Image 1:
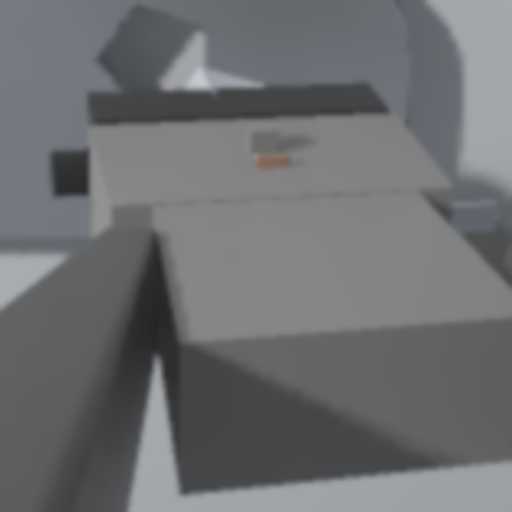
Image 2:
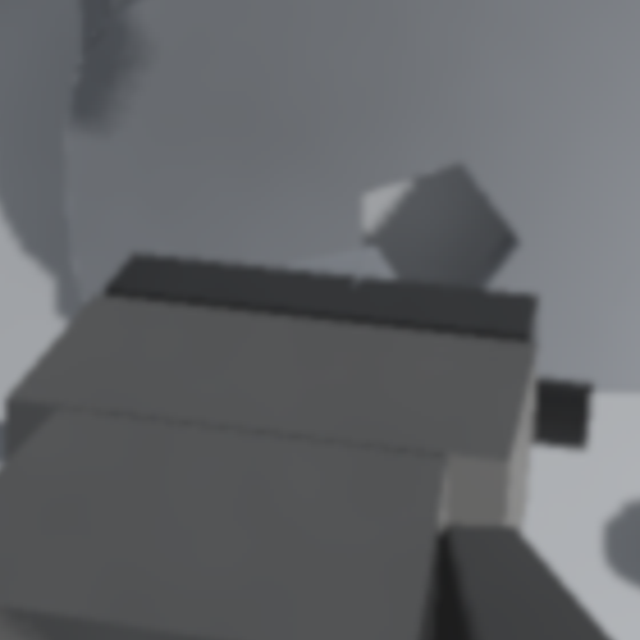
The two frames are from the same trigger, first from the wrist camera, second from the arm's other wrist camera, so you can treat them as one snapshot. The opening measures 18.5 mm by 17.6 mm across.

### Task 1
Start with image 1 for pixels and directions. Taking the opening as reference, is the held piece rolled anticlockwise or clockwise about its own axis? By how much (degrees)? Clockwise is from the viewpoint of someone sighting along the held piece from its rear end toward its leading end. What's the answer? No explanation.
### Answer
Clockwise, 2°
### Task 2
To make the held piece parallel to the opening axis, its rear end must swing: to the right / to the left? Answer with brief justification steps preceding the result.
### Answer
Leading end at (217, 121)
50 mm back along its center line: (292, 272)
If it were straight, that would be at (195, 276)
The difference has a component of 94.3 px to the right
At about 8.48 px/mm, that's 94.3 / 8.48 = 11.1 mm
Its rear end leans asin(11.1 / 50) = 13° that way, so its leading end points to the left
So: Left
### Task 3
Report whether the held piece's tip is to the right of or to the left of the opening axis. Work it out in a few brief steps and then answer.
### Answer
Leading end at (217, 121), opening at (156, 61)
Gap along the axis ≈ 25.8 mm
Pushed straight in, it lands at (225, 64)
Its miss has a component of 68.3 px to the right
Scale that way ≈ 6.13 px/mm
Offset = 68.3 / 6.13 = 11.1 mm
So: Right
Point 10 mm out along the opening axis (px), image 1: (150, 82)
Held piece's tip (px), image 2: (344, 321)
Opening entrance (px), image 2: (432, 242)
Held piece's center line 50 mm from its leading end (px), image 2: (235, 542)
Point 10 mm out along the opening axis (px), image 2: (440, 272)
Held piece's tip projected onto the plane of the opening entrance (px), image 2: (332, 240)
